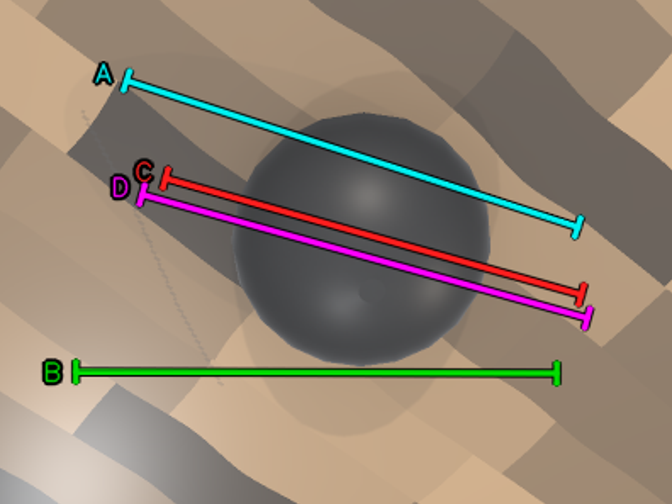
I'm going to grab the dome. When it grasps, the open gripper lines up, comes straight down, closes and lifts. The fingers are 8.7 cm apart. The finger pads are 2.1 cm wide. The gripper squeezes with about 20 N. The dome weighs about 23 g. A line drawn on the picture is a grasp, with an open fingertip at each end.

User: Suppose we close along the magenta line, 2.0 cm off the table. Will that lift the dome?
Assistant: No.
